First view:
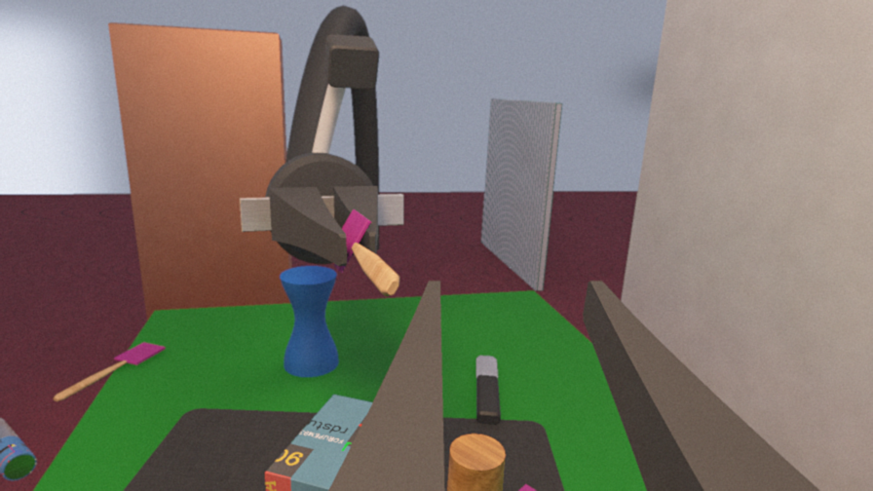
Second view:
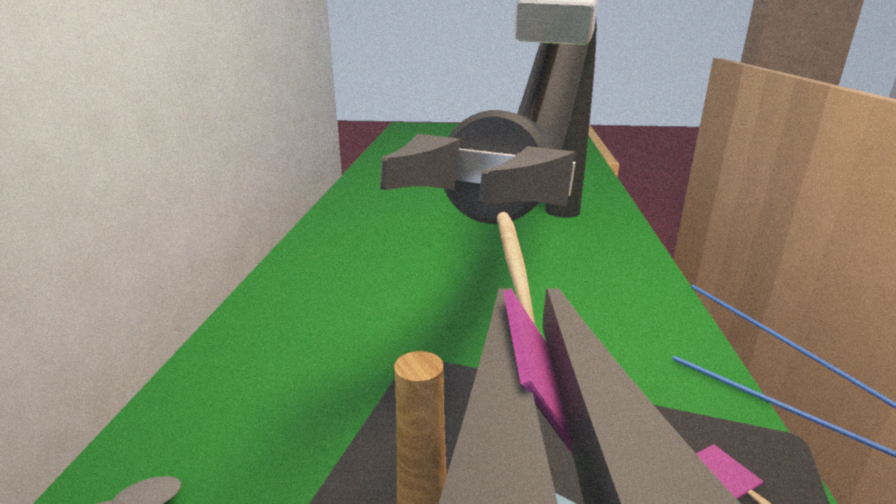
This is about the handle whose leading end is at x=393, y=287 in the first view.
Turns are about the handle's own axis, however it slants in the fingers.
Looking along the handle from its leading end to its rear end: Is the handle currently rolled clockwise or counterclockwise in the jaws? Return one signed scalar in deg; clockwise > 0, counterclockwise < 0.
31.5
